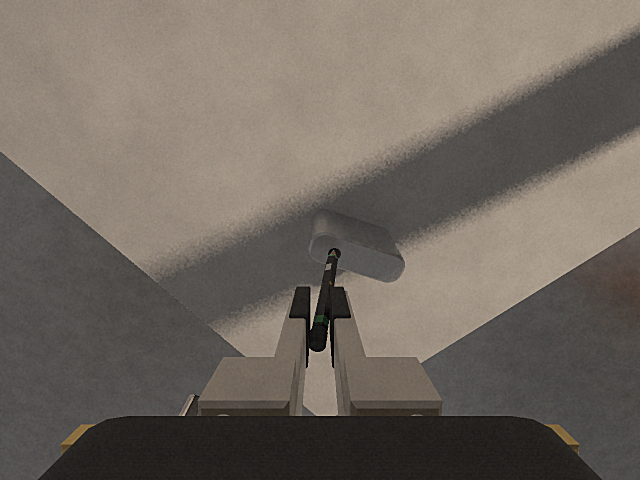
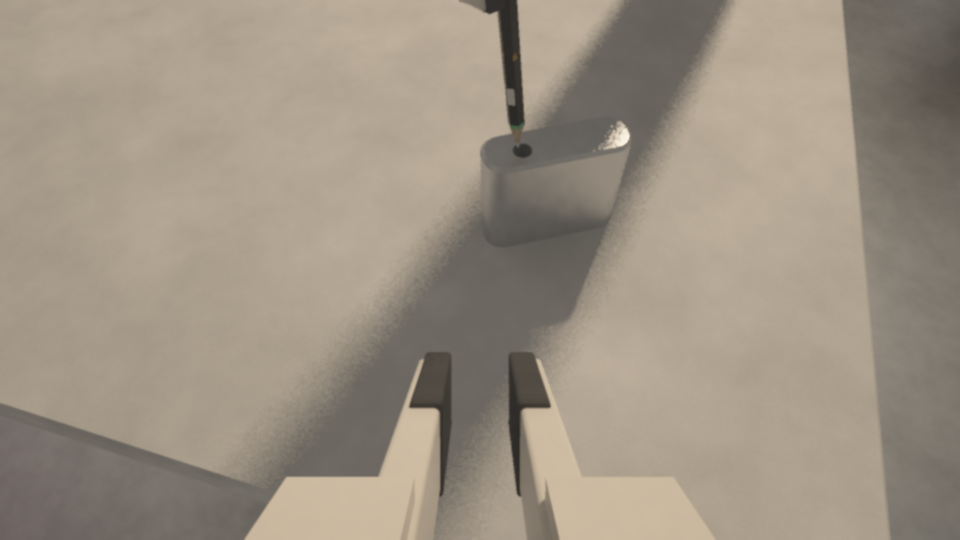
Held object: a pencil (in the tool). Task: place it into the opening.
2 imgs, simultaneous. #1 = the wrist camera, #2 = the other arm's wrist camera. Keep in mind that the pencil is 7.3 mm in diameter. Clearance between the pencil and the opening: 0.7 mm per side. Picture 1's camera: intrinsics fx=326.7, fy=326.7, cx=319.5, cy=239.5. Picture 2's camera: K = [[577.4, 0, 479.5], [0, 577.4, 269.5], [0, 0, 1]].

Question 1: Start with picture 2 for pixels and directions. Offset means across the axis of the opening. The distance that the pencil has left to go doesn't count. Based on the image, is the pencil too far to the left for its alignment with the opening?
Yes
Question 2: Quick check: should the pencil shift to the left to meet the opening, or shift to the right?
It should shift to the right.
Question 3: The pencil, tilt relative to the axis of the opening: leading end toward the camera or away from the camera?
away
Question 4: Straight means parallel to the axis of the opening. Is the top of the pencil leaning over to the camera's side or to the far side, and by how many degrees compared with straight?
To the camera's side, 3.4 degrees.
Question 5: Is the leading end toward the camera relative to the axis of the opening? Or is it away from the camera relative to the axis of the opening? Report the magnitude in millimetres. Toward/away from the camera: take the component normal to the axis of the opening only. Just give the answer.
1.8 mm away
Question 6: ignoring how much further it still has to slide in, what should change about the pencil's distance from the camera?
make it closer
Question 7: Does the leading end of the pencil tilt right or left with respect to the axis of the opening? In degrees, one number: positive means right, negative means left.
5.4
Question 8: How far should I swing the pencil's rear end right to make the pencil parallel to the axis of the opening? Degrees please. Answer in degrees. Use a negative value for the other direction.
5.4
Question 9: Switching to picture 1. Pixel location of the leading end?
(333, 250)
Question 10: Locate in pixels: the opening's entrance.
(334, 254)
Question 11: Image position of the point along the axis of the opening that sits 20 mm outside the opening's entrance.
(335, 267)
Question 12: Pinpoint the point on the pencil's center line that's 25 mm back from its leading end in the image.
(330, 266)
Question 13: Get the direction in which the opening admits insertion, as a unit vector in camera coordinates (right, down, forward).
[0.00, -0.37, 0.93]
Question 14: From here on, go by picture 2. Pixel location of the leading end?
(518, 146)
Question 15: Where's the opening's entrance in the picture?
(522, 150)
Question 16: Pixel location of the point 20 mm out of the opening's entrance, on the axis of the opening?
(524, 114)
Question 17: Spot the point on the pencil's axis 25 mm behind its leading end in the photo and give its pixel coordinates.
(514, 103)
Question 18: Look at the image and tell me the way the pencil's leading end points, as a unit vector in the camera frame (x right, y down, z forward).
[0.11, 0.51, 0.85]
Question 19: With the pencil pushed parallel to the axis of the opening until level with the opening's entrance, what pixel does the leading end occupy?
(518, 147)
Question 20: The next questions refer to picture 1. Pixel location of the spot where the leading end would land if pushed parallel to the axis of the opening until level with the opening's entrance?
(333, 250)
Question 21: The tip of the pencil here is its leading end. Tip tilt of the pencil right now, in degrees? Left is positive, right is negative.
-6.2°
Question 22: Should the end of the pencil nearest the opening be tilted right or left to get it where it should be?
left
